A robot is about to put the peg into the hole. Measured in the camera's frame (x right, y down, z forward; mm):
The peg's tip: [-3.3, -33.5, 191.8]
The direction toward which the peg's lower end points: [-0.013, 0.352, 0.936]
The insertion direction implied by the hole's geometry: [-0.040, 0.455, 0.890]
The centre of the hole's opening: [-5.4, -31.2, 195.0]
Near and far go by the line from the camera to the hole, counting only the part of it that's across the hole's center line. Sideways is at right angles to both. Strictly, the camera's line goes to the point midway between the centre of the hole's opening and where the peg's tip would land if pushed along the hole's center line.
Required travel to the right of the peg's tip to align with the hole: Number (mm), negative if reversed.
-1.9
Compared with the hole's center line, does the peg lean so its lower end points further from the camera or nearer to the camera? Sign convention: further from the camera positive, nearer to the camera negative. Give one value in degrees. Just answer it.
6
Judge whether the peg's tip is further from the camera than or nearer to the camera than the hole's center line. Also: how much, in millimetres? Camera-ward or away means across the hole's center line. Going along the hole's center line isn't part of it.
further, 0.6 mm
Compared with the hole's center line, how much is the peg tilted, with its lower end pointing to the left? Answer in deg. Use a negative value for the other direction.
-1
